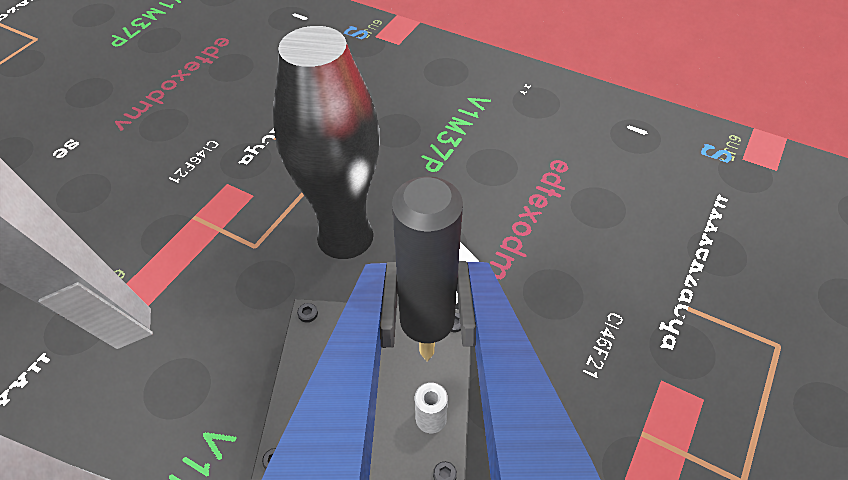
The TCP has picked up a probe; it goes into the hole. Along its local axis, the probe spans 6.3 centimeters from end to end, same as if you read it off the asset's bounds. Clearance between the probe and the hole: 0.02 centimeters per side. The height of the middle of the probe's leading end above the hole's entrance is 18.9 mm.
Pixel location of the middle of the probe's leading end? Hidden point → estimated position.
(427, 360)
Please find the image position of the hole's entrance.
(431, 397)
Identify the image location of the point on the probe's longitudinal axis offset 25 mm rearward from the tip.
(427, 309)
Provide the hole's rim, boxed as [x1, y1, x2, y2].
[423, 390, 438, 403]
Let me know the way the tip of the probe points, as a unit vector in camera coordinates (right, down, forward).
[0.00, 0.59, 0.81]
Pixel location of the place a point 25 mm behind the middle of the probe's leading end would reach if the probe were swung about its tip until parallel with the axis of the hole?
(426, 305)
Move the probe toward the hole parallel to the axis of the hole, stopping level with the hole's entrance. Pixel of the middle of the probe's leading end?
(427, 394)
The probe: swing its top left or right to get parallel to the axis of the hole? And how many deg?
0°
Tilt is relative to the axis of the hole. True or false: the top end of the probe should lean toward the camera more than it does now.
False
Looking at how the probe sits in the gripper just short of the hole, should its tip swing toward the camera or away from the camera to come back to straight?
Its tip should swing 2° toward the camera.
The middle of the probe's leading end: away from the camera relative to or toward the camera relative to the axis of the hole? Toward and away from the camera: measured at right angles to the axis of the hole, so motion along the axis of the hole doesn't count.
Away
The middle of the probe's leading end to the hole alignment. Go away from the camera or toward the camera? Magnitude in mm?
Toward, 1 mm
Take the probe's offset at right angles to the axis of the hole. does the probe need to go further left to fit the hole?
no
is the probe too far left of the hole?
yes
